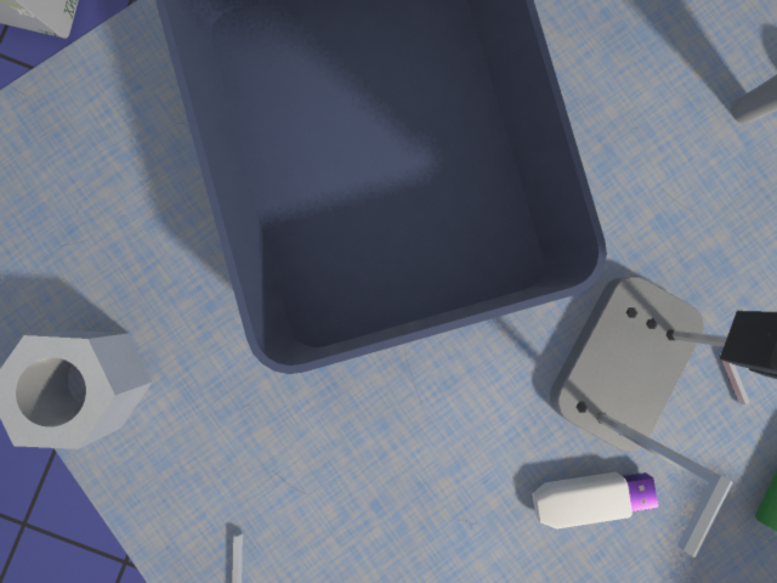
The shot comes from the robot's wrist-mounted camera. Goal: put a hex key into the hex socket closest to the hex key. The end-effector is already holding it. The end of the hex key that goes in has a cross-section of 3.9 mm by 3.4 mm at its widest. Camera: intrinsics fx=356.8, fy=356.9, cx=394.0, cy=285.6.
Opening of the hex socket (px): [671, 334]
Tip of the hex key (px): [676, 334]
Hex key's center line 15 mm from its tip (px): [710, 339]
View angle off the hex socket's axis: 39 degrees
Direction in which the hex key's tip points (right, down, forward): [-0.02, 0.03, 1.00]
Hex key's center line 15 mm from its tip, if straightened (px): [710, 339]
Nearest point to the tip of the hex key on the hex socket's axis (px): [674, 335]
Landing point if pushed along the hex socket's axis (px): [674, 334]
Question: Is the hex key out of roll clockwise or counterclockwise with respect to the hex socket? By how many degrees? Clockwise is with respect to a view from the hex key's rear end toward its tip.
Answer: Hard to tell from this view: somewhere between 1 degree counterclockwise and 31 degrees counterclockwise. I'd look again from closer, or from another side.
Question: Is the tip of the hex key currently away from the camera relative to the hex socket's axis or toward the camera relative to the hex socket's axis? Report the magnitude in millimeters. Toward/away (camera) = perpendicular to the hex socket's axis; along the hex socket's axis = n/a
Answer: Away, 0.9 mm
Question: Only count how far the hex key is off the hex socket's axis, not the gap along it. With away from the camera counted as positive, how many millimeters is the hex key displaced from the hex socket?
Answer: 0.9 mm
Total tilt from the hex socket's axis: 0 degrees
